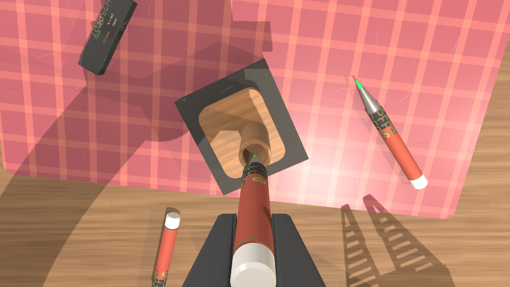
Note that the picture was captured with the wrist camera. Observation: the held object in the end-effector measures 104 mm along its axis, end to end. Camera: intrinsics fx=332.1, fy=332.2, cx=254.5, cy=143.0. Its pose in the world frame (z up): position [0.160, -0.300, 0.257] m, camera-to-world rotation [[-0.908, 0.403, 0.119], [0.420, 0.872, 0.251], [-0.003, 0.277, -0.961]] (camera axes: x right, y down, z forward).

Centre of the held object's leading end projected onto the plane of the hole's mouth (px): (255, 154)
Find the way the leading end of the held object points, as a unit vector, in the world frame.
[0.00, 0.00, -1.00]
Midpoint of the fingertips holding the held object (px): (254, 215)
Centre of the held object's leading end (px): (255, 155)
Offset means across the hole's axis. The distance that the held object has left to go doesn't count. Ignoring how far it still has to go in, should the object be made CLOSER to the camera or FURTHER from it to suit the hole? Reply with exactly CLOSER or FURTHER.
FURTHER
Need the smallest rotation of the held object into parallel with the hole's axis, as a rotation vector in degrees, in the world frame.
[0, 0, 0]
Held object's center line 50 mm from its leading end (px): (254, 193)
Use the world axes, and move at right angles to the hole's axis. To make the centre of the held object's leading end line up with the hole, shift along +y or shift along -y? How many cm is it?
+y, 0.1 cm
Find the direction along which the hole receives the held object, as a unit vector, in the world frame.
[0.00, 0.00, -1.00]
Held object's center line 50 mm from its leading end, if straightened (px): (254, 193)
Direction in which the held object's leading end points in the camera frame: [0.01, -0.28, 0.96]
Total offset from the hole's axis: 0.1 cm
